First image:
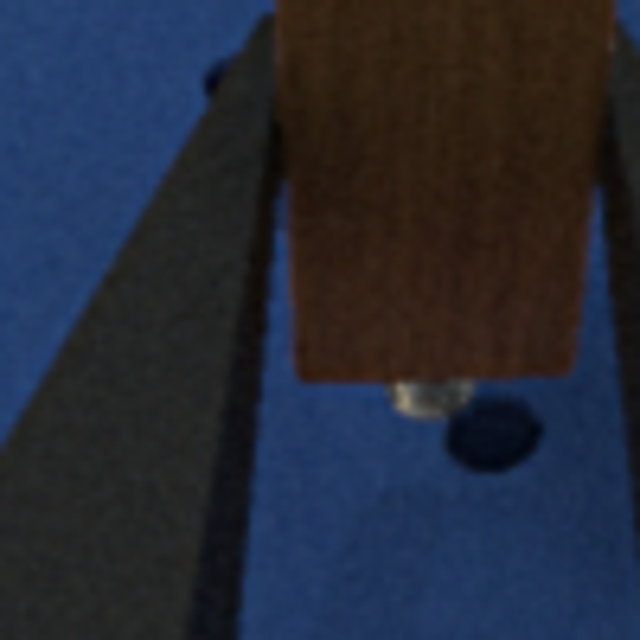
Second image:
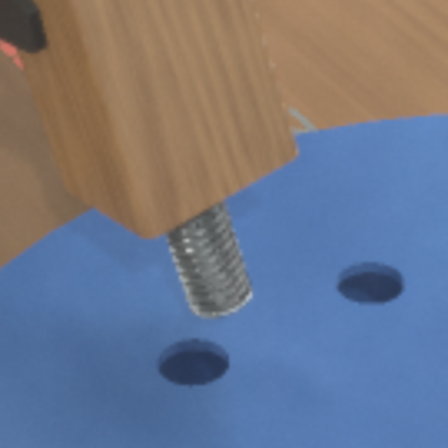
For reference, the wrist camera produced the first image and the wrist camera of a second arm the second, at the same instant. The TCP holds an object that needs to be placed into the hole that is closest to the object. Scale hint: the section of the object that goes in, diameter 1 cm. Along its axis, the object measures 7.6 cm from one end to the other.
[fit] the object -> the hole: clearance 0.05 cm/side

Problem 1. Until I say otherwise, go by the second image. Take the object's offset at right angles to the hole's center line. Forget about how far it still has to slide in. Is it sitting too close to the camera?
No

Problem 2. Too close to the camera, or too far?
Too far.

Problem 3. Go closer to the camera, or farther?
Closer.

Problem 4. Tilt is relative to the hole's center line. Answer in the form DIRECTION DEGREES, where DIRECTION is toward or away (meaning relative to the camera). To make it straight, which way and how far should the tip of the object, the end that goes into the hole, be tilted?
away 6

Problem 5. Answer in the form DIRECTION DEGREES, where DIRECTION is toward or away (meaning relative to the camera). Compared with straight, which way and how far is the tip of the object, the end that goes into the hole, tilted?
toward 6

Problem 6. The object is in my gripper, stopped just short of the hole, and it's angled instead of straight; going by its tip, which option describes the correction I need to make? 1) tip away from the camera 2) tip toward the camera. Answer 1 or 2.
1

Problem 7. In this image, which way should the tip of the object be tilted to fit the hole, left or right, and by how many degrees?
Left, 13 degrees

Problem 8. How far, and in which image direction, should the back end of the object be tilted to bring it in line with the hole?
13° to the right

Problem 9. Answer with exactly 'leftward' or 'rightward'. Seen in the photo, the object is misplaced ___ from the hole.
rightward
